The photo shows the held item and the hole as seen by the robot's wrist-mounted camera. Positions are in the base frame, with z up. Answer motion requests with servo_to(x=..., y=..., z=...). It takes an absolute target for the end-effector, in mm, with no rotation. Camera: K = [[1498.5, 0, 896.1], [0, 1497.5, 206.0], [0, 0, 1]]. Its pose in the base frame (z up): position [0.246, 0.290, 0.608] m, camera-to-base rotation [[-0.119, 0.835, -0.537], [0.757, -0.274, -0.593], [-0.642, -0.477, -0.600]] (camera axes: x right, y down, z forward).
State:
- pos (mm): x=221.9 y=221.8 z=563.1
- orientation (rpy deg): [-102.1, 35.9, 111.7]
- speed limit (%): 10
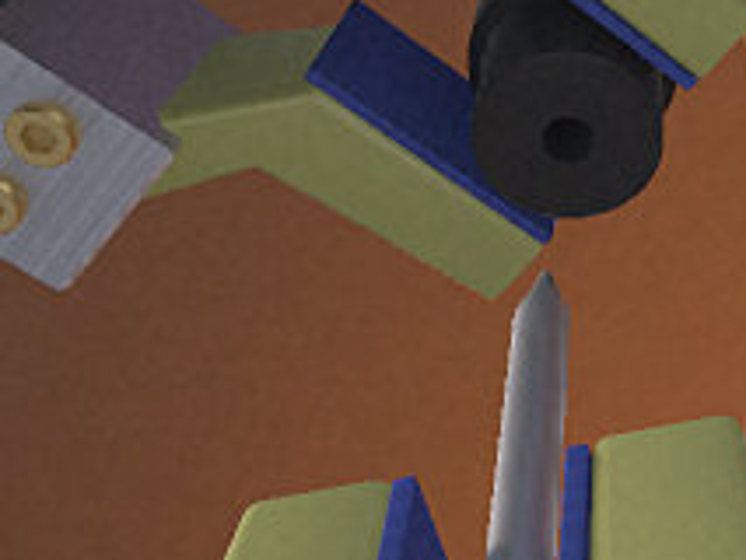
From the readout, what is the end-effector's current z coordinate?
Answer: 563.1 mm

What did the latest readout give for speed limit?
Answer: 10%
